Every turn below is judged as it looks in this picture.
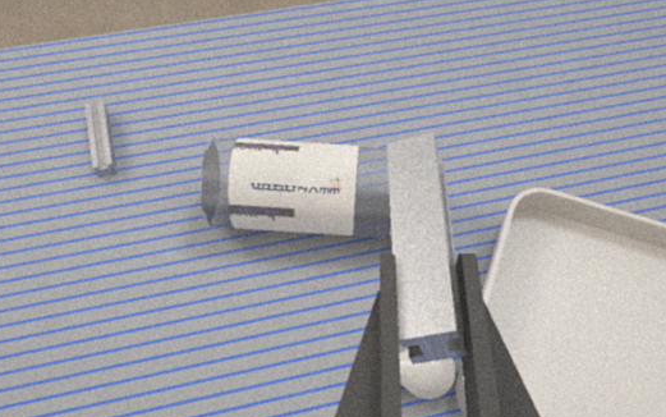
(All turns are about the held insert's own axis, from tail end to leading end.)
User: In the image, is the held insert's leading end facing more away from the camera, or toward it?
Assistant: away
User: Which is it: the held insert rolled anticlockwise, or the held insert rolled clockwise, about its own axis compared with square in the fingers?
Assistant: anticlockwise
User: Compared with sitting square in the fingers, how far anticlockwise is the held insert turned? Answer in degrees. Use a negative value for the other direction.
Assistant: 19
